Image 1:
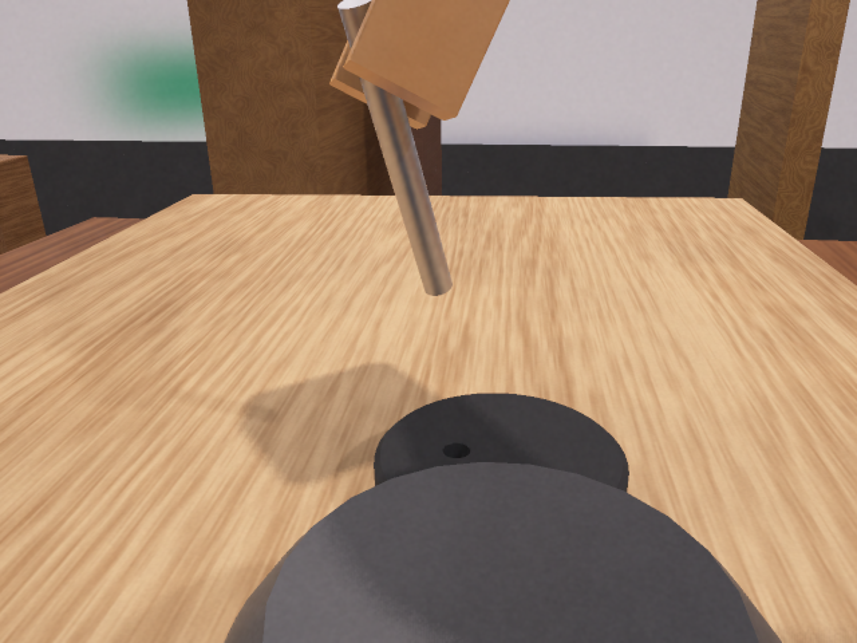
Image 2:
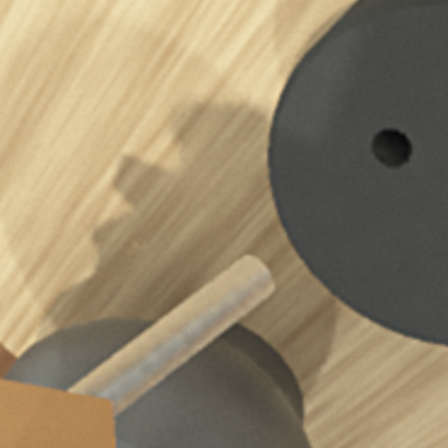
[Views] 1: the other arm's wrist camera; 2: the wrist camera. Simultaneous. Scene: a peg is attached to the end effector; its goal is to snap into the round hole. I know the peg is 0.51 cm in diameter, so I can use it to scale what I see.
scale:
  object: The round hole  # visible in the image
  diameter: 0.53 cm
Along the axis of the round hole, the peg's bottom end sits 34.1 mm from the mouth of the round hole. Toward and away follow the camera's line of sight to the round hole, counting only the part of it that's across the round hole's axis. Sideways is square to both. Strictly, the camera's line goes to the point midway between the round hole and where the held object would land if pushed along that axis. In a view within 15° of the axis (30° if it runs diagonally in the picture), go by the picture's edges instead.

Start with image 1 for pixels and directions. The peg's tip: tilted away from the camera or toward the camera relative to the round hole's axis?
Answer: away
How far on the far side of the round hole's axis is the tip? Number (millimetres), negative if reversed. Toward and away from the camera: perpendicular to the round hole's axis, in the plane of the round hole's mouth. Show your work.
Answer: Image 1: tip at (438, 286), round hole at (456, 450)
Image 2: tip at (257, 275), round hole at (391, 148)
Let g be the gap along the axis, d the offset away from image 1's camera, and s the offset to the right in image 1
s ≈ -3.0 mm
In image 1 it looks 28.0 mm out along the axis: 0.84 g + 0.55 d + 0.01 s = 28.0
In image 2 it looks 18.6 mm out along the axis: 0.53 g - 0.85 d + 0.01 s = 18.6
Solving: g = 33.9 mm, d = -0.8 mm
Final answer: -0.8
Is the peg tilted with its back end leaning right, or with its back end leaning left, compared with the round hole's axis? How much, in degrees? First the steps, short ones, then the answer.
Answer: Tip at (438, 286)
30 mm back along its center line: (393, 129)
If it were straight, that would be at (436, 107)
The difference has a component of 40.6 px left
At about 6.56 px/mm, that's 40.6 / 6.56 = 6.2 mm
Its back end leans asin(6.2 / 30) = 12° that way, so its tip points right
Final answer: left, 12°
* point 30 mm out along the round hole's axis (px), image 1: (455, 306)
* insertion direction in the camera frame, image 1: [0.02, 0.92, 0.39]
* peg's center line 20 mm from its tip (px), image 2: (123, 378)
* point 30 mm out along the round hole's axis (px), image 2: (297, 268)
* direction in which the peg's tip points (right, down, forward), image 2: [0.74, -0.59, 0.31]
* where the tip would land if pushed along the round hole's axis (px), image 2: (368, 138)
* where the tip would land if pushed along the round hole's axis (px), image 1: (440, 452)
